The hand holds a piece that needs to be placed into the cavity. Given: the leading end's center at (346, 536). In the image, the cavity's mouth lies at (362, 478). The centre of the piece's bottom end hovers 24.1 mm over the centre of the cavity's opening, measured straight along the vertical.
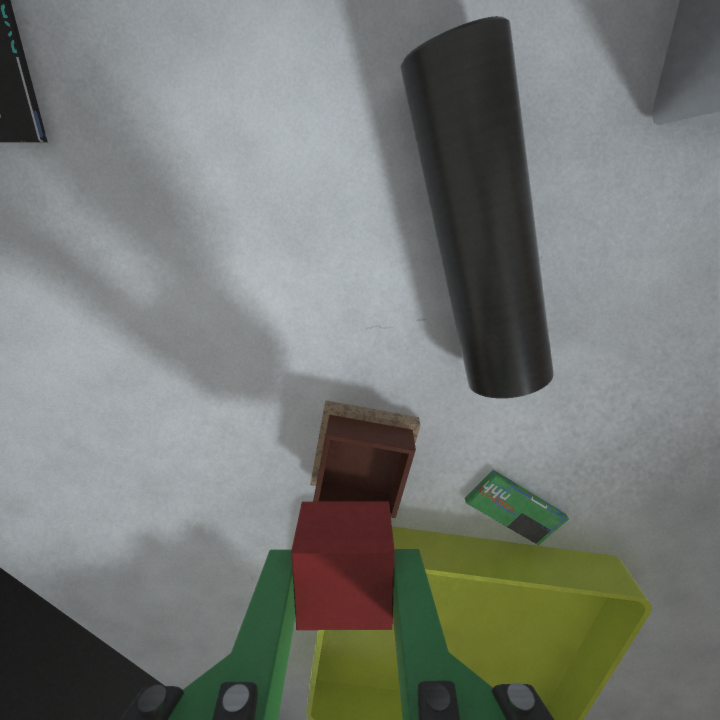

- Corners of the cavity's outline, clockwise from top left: (330, 439), (409, 453), (391, 514), (318, 501)
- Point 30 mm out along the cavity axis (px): (359, 545)
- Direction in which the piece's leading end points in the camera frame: [0.00, -0.29, 0.96]
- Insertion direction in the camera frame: [0.03, -0.39, 0.92]
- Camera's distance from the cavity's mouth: 15.2 cm
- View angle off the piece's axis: 41°
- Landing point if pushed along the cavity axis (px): (350, 484)
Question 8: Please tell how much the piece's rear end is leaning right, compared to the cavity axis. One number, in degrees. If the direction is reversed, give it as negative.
2
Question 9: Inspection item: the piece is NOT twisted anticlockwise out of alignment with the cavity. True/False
False
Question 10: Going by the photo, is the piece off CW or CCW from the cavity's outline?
It's off 11° CCW.
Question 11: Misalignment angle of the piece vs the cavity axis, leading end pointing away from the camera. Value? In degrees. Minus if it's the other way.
6
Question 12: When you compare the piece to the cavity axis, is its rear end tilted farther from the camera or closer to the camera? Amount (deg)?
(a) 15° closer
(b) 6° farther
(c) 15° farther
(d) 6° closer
d
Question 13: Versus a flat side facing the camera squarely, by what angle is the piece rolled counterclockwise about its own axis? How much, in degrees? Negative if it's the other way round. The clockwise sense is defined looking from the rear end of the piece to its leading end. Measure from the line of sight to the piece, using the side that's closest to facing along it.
3
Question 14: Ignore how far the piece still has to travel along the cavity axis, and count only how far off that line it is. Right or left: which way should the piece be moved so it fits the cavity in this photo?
right
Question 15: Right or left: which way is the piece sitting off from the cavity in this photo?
left
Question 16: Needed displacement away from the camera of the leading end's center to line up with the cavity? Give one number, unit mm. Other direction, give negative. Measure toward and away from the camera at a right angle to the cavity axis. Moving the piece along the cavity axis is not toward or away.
-3.0
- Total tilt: 6°
